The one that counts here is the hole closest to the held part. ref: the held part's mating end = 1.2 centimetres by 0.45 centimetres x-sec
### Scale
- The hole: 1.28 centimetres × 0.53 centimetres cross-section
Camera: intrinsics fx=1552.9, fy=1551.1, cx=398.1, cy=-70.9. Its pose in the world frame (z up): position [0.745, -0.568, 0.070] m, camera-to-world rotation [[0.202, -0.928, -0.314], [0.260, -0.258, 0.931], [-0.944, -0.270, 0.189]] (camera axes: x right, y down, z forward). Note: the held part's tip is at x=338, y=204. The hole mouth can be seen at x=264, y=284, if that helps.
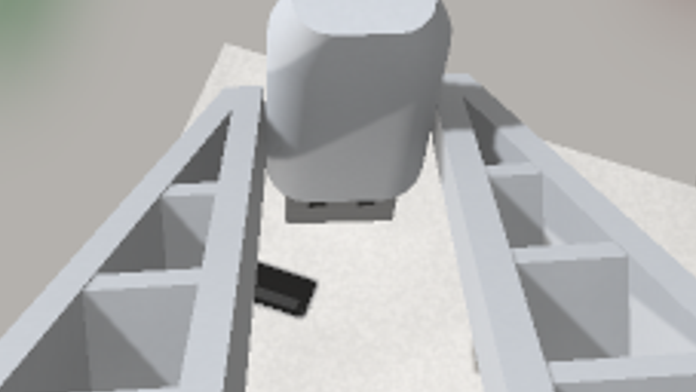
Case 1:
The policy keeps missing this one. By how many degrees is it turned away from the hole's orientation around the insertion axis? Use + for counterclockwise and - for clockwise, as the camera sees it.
23°
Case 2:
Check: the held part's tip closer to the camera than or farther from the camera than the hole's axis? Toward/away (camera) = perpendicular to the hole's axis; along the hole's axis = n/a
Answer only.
closer
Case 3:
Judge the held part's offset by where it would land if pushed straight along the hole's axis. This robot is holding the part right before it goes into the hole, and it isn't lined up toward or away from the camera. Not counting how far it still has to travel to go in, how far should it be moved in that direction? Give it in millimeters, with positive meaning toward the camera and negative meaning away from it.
-4 mm
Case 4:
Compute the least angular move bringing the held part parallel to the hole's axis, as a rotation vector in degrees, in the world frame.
[-3, -4, 0]
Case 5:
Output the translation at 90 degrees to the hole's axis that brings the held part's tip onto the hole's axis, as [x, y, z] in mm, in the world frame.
[-0.9, -1.2, 10.7]
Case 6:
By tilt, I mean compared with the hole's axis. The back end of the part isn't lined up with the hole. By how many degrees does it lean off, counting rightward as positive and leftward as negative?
+4°
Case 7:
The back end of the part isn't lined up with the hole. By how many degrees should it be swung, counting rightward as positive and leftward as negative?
-4°
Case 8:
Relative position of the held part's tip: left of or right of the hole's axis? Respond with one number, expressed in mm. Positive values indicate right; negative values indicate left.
10
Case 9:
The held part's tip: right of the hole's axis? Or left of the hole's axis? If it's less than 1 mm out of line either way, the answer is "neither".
right
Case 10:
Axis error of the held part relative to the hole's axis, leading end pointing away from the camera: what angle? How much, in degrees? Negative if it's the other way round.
2
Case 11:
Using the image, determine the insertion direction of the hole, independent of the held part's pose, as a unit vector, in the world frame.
[-0.78, 0.62, 0.00]
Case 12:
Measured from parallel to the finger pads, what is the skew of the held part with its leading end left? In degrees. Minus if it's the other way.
4
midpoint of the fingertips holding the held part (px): x=348, y=112
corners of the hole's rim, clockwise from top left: x=226, y=251, x=318, y=281, x=303, y=319, x=210, y=287
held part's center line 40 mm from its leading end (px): x=359, y=32
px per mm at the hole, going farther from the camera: 7.4
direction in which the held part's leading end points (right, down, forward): [-0.08, 0.54, 0.84]
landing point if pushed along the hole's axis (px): x=346, y=300
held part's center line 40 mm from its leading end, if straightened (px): x=322, y=20
